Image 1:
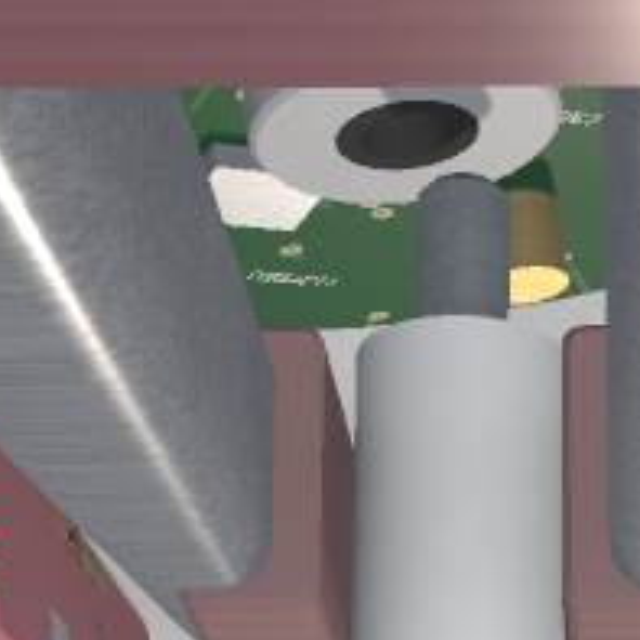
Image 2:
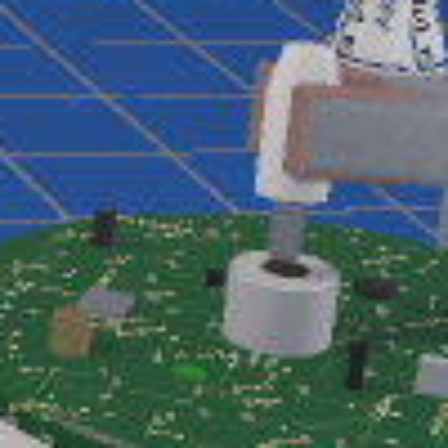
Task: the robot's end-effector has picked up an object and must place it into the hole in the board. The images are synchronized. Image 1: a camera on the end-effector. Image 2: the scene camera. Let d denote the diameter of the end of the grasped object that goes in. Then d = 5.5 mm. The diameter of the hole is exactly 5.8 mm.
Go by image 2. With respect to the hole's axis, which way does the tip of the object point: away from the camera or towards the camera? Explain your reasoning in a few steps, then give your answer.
If it were straight, the object would be seen about 70° from end-on
It's seen about 79° from end-on
Its tail end leans 79 - 70 = 9° away from the camera, so its tip points towards the camera
Answer: towards

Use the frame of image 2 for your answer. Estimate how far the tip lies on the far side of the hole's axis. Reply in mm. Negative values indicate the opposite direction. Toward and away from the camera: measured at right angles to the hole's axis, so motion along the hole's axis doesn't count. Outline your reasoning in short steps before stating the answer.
Image 2: tip at (282, 259), hole at (285, 268)
Image 1: tip at (463, 187), hole at (407, 135)
Let g be the gap along the axis, d the offset away from image 2's camera, and s the offset to the right in image 2
s ≈ -0.8 mm
In image 2 it looks 1.5 mm out along the axis: 0.94 g + 0.34 d = 1.5
In image 1 it looks 2.9 mm across the axis (right is positive): -0.95 d + 0.33 s = 2.9
Solving: g = 2.8 mm, d = -3.3 mm
Answer: -3.3

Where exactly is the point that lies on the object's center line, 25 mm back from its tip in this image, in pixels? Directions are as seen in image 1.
(460, 587)

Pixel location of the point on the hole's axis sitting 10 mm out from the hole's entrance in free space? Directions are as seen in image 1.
(429, 294)

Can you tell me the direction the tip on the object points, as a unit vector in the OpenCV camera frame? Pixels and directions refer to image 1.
[-0.01, -0.98, 0.21]

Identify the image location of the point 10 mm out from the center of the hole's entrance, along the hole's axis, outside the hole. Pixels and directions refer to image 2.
(293, 213)

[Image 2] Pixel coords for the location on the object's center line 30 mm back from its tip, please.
(305, 83)

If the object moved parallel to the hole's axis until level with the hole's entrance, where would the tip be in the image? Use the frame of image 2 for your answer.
(280, 274)

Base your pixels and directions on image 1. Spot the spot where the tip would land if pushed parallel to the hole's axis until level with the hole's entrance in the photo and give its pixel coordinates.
(457, 143)
